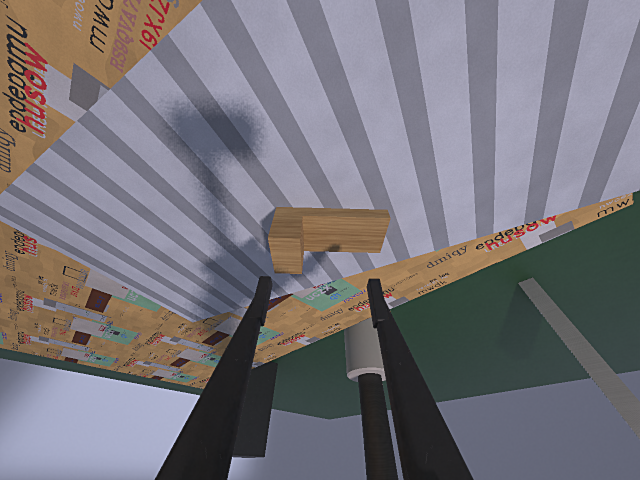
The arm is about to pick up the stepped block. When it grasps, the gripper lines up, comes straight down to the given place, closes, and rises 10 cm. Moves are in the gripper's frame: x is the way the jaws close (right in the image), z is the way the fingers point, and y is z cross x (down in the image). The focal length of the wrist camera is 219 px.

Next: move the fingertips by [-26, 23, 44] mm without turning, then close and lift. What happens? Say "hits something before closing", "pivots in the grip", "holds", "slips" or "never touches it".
holds

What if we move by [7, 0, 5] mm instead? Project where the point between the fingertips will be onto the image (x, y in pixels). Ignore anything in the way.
[330, 276]

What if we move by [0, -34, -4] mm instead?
[320, 250]

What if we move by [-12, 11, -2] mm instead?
[302, 293]

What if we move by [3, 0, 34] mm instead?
[324, 246]
